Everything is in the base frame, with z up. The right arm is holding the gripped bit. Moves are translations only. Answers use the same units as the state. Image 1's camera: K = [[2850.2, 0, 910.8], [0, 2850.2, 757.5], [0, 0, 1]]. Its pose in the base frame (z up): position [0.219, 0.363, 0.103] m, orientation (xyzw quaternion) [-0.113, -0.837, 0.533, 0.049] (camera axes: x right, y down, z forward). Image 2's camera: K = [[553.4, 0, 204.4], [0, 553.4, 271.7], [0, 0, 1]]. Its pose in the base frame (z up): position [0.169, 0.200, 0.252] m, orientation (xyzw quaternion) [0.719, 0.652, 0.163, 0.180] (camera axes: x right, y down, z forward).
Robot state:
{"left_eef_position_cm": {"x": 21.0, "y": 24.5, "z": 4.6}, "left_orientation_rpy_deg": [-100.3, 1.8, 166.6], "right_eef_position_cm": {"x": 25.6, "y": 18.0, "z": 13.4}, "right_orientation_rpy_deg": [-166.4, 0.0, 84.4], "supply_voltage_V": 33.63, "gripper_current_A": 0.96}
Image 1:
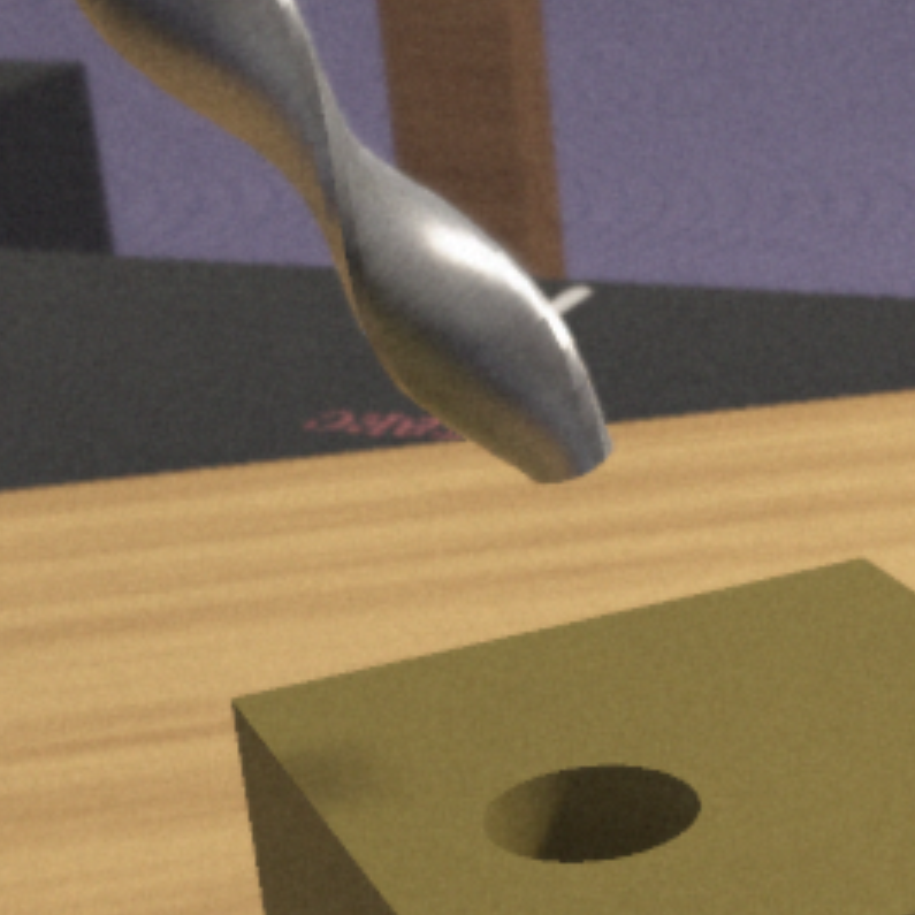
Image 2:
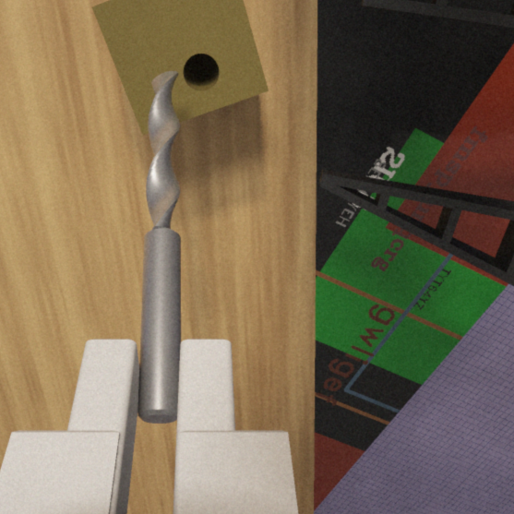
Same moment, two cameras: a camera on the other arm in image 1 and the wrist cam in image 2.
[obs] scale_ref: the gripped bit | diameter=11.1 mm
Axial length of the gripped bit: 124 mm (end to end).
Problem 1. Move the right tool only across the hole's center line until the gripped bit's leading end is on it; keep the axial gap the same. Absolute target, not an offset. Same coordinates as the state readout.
{"x": 25.8, "y": 19.3, "z": 13.4}
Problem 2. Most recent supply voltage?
33.63 V
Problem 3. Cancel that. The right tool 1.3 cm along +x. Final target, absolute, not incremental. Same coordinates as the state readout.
{"x": 26.9, "y": 18.0, "z": 13.4}
